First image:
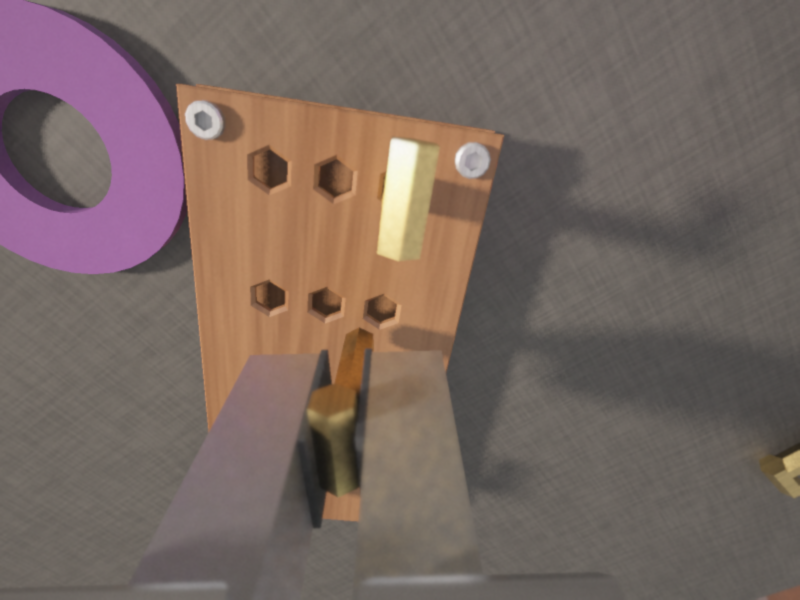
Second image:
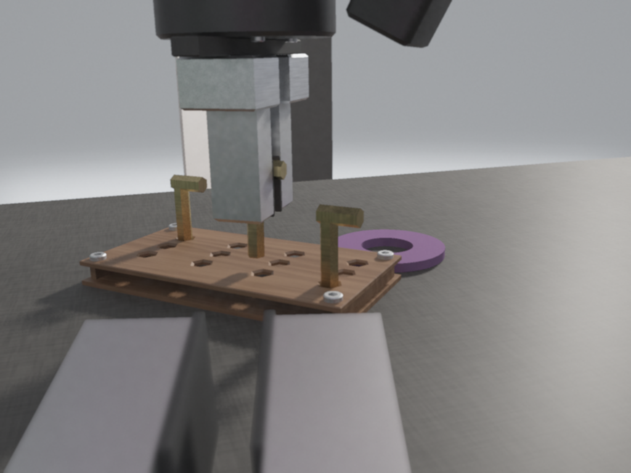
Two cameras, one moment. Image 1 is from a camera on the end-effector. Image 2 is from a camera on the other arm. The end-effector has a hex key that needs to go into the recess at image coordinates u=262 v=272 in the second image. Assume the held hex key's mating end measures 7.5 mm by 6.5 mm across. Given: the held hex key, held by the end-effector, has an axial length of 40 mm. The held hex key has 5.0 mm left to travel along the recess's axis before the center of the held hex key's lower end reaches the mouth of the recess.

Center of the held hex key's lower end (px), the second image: (256, 256)
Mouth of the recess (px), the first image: (381, 311)
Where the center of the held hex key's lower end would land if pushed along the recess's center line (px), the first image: (361, 328)
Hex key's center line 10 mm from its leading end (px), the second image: (255, 232)
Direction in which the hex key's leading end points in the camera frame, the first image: [0.01, -0.45, 0.89]
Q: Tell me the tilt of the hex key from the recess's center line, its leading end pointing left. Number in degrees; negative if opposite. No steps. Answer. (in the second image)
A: 1
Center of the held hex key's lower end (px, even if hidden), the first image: (360, 339)
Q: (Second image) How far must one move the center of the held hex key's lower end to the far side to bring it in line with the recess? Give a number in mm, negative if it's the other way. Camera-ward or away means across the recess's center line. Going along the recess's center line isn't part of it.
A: -6.6
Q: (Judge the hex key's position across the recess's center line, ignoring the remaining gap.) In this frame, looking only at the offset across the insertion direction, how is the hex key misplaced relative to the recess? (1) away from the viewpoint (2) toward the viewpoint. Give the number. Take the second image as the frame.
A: 1
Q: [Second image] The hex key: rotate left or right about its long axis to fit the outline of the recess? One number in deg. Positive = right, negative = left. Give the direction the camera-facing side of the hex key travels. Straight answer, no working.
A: -9
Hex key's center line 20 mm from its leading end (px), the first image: (350, 395)
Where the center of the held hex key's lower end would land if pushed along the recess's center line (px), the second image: (256, 267)
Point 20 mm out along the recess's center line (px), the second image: (260, 224)
